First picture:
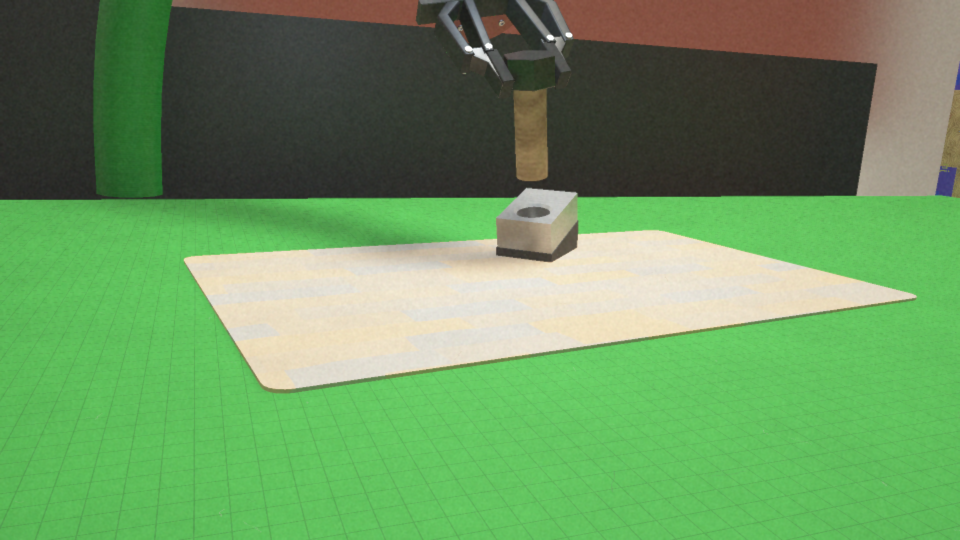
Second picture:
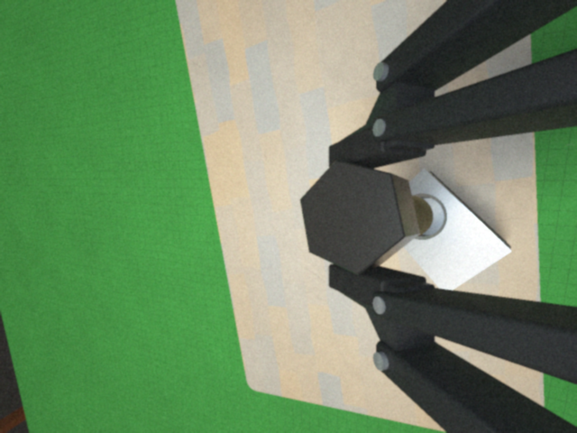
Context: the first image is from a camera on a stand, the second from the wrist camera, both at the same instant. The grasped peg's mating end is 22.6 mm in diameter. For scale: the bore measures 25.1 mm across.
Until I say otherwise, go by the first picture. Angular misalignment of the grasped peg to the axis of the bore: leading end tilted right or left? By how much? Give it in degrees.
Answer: 0°
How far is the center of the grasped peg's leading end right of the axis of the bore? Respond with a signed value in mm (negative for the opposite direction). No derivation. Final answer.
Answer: -0.1
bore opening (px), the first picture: (533, 210)
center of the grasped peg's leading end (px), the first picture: (532, 175)
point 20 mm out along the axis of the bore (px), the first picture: (532, 185)
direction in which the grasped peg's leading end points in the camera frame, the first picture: [0.06, 0.90, 0.44]
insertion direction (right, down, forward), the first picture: [0.06, 0.90, 0.44]
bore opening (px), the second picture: (421, 216)
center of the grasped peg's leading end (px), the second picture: (410, 216)
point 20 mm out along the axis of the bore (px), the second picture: (413, 216)
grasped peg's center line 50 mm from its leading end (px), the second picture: (382, 216)
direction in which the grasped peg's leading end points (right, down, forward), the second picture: [0.57, 0.00, 0.82]
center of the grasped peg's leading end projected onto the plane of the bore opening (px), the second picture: (420, 216)
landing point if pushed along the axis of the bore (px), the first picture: (533, 210)
